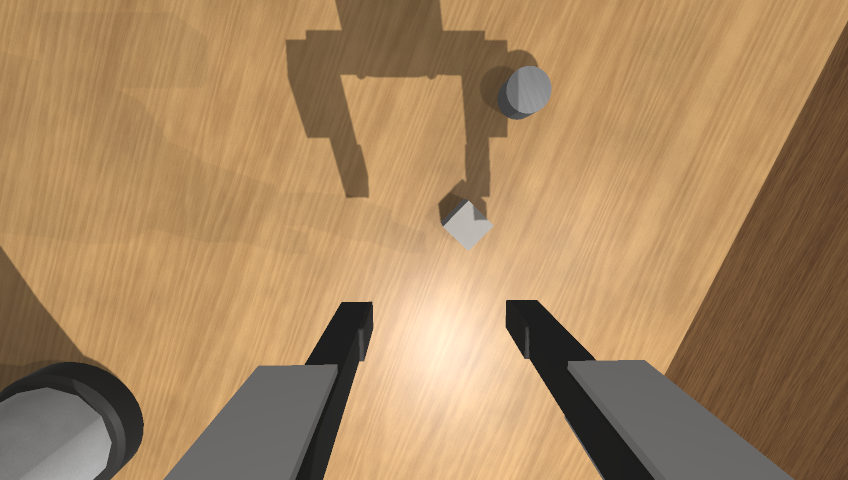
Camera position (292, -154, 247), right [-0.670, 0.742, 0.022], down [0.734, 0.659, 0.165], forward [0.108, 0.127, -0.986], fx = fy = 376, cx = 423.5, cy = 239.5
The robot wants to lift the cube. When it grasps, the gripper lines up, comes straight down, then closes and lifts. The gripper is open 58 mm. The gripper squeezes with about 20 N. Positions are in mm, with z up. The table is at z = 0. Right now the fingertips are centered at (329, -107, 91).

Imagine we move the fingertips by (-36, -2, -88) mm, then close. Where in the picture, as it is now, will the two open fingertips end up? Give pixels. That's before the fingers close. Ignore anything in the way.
(422, 224) and (510, 224)

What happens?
It's held firmly, and lifts cleanly.
